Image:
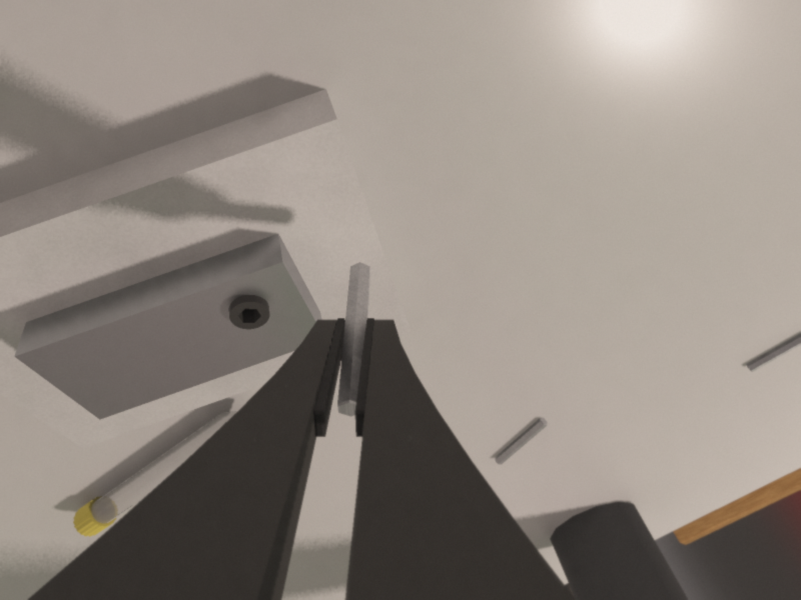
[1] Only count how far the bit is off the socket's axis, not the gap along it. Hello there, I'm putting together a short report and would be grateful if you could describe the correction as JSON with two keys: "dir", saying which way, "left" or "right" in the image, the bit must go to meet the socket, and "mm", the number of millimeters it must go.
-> {"dir": "left", "mm": 27.8}
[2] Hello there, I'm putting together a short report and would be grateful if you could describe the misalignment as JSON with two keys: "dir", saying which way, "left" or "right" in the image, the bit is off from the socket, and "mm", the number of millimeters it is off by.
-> {"dir": "right", "mm": 27.8}
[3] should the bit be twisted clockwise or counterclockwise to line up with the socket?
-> counterclockwise
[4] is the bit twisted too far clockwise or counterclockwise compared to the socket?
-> clockwise
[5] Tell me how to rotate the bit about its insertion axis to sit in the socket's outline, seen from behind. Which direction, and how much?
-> Counterclockwise, 14 degrees
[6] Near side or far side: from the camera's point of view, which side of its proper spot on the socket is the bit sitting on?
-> Near side
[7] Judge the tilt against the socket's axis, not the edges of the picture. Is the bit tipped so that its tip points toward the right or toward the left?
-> Its tip points toward the right.
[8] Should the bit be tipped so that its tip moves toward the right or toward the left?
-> Its tip should move toward the left.
